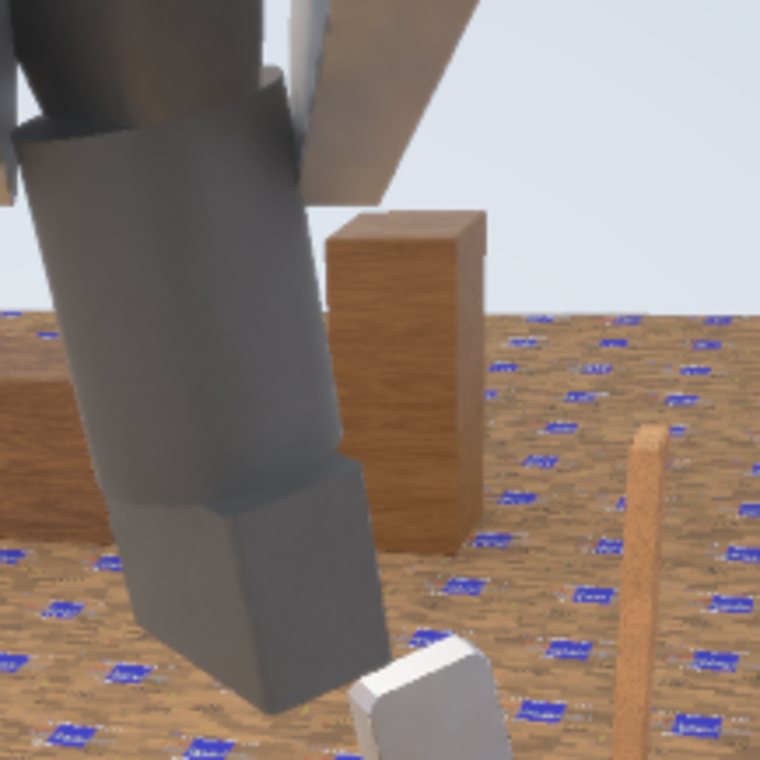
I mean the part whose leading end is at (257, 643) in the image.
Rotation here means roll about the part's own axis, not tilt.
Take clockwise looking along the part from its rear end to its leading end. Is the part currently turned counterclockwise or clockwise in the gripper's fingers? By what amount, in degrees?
Counterclockwise, 27 degrees
